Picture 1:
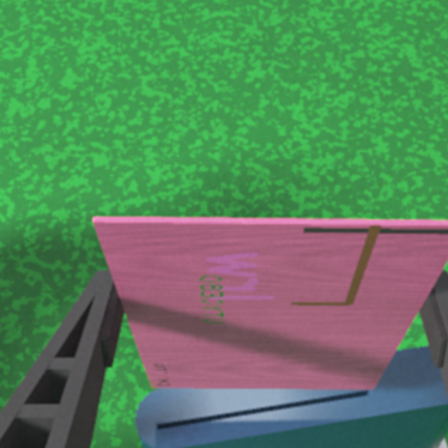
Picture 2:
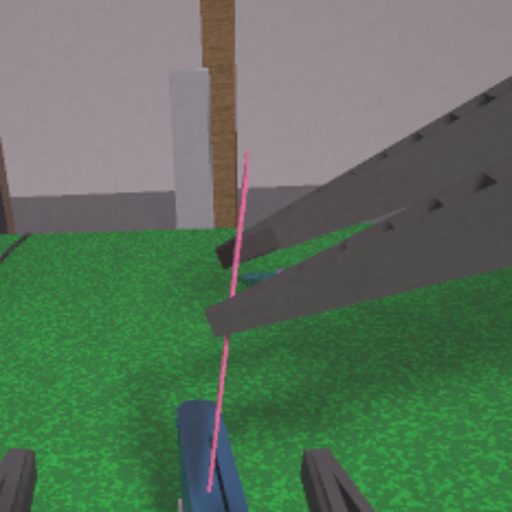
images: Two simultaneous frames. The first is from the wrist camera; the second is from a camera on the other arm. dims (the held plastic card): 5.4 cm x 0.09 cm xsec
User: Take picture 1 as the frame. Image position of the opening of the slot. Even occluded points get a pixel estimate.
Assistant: (264, 409)
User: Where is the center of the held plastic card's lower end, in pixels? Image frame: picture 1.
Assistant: (262, 387)
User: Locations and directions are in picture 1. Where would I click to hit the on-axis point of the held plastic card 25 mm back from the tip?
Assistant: (266, 354)
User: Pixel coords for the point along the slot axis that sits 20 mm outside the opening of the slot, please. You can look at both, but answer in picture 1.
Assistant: (264, 376)
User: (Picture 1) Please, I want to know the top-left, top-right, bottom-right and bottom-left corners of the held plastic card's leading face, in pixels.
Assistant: (157, 384), (367, 386), (367, 389), (157, 388)
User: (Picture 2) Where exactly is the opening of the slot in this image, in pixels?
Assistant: (219, 474)
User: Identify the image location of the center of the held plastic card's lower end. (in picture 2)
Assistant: (213, 447)
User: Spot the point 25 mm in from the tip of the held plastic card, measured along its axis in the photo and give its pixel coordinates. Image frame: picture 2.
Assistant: (221, 375)
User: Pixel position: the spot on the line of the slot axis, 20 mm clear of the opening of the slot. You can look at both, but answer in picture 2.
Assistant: (217, 420)
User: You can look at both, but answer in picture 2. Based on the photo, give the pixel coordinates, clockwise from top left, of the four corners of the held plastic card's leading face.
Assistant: (215, 411), (218, 411), (210, 490), (207, 489)
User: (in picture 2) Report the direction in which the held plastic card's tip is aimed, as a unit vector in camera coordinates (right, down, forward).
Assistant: [-0.06, 0.89, 0.45]
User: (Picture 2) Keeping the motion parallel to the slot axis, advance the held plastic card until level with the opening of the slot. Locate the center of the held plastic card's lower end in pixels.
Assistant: (214, 475)
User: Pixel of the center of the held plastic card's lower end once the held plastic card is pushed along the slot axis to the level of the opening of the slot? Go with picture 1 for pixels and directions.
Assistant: (262, 404)
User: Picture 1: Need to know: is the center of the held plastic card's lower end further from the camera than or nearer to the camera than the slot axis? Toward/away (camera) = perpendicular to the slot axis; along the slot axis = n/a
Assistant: further
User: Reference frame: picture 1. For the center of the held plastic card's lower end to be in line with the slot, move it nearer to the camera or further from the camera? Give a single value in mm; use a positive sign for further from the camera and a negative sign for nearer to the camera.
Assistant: -1.4
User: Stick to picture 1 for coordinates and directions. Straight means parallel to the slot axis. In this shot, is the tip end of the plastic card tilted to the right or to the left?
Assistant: It's tilted to the left.
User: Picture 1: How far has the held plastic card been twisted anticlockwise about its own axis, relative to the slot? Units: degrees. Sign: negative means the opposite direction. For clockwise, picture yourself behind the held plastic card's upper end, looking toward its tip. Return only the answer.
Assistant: -9
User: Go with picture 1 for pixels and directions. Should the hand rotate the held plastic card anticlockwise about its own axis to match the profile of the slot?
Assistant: yes
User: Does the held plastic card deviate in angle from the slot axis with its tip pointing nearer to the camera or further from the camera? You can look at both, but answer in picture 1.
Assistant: further
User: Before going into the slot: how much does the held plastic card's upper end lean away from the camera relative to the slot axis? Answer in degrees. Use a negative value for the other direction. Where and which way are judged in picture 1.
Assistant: -8
